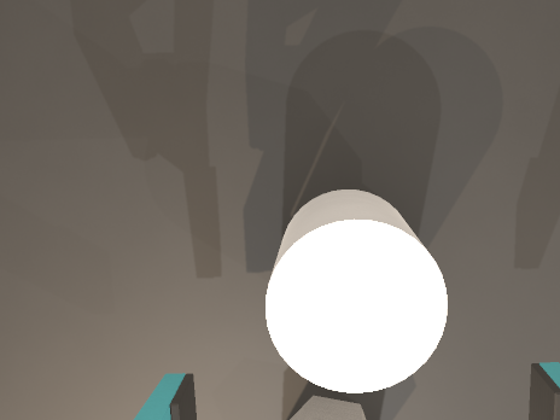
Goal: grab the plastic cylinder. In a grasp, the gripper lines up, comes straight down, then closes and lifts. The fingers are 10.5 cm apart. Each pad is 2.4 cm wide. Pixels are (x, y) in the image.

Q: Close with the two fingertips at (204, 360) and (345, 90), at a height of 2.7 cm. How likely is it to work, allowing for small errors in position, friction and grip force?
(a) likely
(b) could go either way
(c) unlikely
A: c
